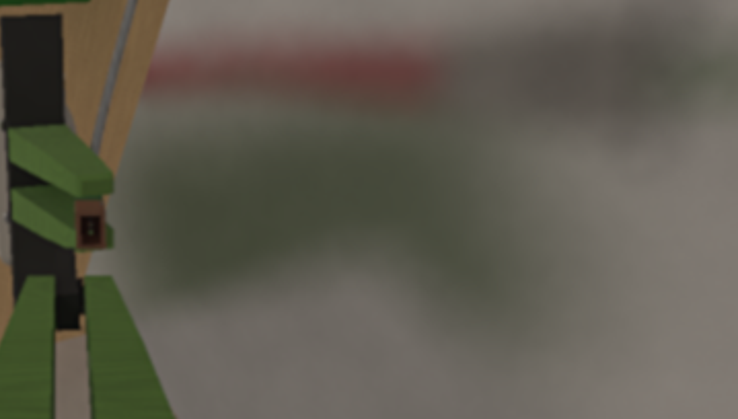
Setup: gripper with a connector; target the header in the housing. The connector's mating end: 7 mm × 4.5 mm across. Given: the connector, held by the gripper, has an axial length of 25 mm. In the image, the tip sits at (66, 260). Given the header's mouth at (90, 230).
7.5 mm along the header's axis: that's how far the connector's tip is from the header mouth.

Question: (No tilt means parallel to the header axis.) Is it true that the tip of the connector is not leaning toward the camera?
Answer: No

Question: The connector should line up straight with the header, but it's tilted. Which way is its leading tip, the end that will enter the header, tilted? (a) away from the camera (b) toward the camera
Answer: b

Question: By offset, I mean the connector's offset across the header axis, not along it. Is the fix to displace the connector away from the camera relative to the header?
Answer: No

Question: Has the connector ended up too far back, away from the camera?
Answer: Yes

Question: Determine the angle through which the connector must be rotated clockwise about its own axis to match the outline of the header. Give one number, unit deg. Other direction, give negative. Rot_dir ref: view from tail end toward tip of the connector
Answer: 3
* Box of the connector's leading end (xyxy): [56, 246, 76, 274]
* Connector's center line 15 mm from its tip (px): (67, 289)
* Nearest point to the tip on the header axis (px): (91, 239)
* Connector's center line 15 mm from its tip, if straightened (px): (66, 282)
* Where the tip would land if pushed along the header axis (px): (66, 250)
